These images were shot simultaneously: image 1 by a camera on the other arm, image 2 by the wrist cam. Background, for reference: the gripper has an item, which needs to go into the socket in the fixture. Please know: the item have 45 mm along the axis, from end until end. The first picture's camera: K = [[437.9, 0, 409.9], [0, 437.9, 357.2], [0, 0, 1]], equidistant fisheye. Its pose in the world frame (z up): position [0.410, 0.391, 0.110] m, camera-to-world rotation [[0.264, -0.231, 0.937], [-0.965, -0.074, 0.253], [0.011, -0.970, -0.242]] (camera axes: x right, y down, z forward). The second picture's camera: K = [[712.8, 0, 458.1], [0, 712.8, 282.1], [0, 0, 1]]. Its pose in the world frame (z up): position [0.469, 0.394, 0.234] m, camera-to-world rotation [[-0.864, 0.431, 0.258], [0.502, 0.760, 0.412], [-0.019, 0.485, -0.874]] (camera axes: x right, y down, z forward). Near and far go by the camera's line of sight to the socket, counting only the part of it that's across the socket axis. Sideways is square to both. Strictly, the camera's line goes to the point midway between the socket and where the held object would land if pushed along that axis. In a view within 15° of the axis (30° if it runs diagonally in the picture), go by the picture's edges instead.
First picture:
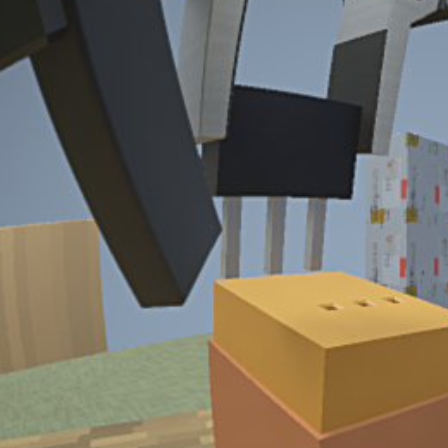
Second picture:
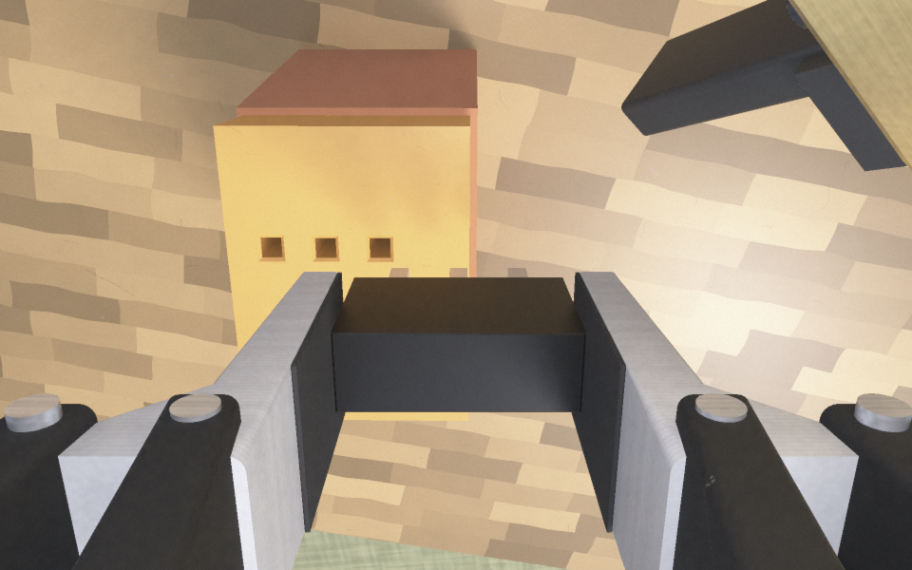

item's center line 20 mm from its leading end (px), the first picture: [277, 194]
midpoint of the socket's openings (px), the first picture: [364, 303]
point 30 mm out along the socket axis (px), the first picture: [376, 201]
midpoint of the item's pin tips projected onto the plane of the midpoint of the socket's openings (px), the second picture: [459, 261]
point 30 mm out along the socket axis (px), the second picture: [292, 296]
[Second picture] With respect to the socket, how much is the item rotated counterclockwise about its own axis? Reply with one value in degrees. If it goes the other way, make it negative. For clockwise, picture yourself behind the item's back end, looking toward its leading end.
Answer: 0.0
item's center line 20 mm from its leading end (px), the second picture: [458, 311]
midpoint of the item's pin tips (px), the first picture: [273, 272]
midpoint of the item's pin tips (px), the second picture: [458, 276]
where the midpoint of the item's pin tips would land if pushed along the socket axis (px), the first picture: [271, 310]
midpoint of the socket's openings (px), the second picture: [325, 248]
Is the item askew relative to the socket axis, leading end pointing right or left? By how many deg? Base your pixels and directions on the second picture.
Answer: 1.0° left
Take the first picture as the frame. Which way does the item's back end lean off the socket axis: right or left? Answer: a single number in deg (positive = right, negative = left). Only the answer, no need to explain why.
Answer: -0.9
